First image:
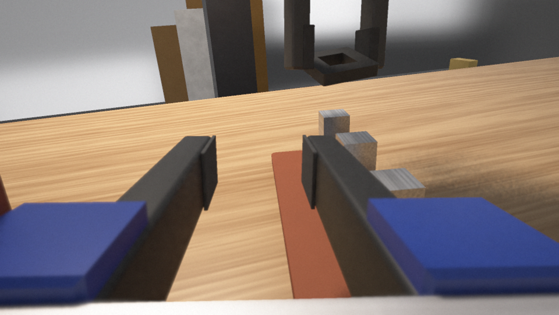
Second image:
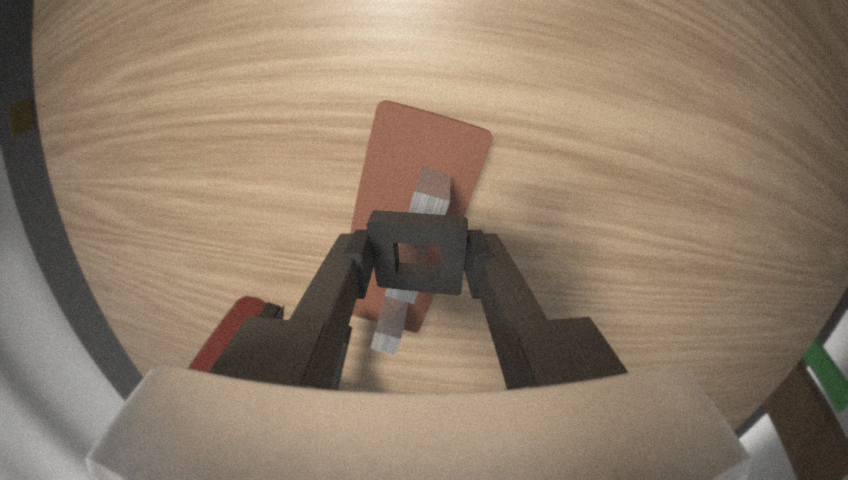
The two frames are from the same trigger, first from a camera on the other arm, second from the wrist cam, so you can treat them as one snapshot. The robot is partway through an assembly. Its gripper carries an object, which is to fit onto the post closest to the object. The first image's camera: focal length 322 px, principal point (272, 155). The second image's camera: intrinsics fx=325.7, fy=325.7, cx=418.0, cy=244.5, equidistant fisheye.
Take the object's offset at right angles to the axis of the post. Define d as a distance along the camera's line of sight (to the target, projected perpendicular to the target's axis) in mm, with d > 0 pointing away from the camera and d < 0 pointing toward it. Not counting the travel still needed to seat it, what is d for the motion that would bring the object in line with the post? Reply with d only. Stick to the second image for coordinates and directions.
-4.0
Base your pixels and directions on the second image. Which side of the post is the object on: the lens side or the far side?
the far side
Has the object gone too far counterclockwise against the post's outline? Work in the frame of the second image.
Yes
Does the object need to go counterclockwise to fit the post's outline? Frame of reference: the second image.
No
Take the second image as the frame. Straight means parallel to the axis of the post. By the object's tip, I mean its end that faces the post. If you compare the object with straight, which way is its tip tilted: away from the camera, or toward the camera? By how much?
Toward the camera, 13 degrees
